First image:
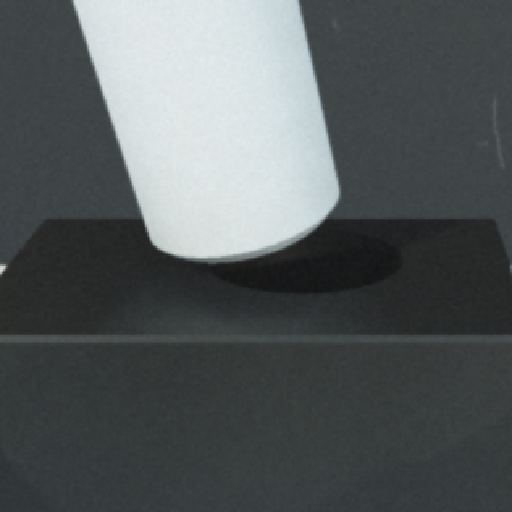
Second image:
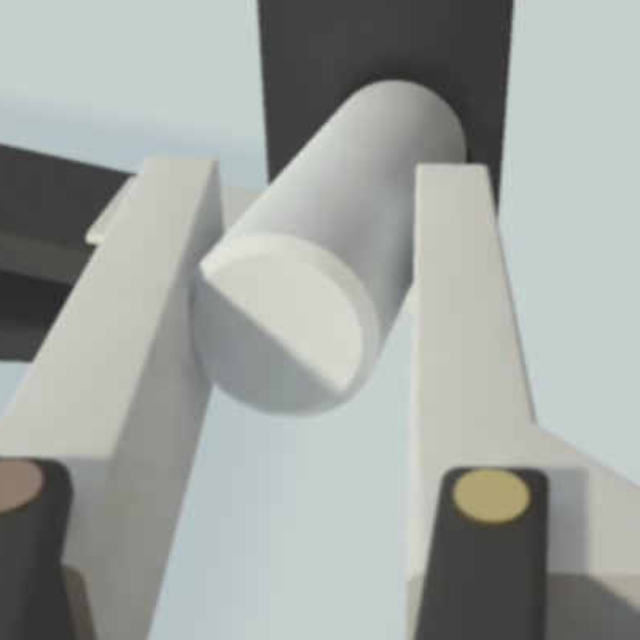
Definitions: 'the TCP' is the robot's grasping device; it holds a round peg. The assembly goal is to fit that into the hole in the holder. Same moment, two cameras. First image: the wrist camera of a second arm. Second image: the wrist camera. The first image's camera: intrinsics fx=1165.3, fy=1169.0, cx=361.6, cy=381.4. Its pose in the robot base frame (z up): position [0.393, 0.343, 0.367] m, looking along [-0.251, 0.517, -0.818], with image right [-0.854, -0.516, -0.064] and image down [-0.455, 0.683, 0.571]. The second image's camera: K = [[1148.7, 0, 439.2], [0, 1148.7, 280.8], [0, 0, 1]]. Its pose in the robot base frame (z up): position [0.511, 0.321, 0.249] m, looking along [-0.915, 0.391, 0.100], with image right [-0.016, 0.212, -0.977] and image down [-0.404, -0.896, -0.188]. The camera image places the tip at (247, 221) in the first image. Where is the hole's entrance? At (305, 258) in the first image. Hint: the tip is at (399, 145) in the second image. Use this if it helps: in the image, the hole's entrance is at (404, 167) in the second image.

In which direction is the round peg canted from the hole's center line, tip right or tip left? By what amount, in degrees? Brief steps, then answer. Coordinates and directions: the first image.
Tip at (247, 221)
10 mm back along its center line: (219, 119)
If it were straight, that would be at (242, 112)
The difference has a component of 22.7 px left
At about 11.46 px/mm, that's 22.7 / 11.46 = 2.0 mm
Its back end leans asin(2.0 / 10) = 12° that way, so its tip points right
Answer: Right, 12 degrees
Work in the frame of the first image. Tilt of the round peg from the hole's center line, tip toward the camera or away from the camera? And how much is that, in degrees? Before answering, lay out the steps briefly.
If it were straight, the round peg would be seen about 73° from end-on
It's seen about 66° from end-on
Its back end leans 73 - 66 = 7° toward the camera, so its tip points away from the camera
Answer: Away, 7 degrees
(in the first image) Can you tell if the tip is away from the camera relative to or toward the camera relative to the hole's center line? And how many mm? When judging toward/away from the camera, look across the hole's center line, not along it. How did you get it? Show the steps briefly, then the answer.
The first image: tip at (247, 221), hole at (305, 258)
The second image: tip at (399, 145), hole at (404, 167)
Let g be the gap along the axis, d the offset away from the first image's camera, and s the offset to the right in the first image
s ≈ -5.3 mm
In the first image it looks 3.5 mm out along the axis: 0.95 g + 0.33 d + 0.01 s = 3.5
In the second image it looks -0.9 mm across the axis (right is positive): 0.99 d + 0.14 s = -0.9
Solving: g = 3.8 mm, d = -0.2 mm
Answer: Toward, 0.2 mm
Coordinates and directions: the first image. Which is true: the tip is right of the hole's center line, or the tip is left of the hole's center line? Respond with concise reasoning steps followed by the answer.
Tip at (247, 221), hole at (305, 258)
Gap along the axis ≈ 3.8 mm
Pushed straight in, it lands at (249, 260)
Its miss has a component of 56.8 px left
Scale that way ≈ 10.73 px/mm
Offset = 56.8 / 10.73 = 5.3 mm
Answer: Left
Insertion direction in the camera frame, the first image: [0.00, 0.91, 0.42]
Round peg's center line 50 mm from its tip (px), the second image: (295, 305)
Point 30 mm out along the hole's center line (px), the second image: (393, 296)
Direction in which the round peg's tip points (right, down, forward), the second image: [0.16, -0.40, 0.90]
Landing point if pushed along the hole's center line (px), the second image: (401, 132)
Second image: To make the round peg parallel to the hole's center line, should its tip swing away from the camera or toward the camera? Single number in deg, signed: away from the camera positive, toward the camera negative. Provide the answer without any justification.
-10
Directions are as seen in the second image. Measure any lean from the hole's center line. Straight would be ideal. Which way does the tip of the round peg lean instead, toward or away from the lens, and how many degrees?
Away from the lens, 10°
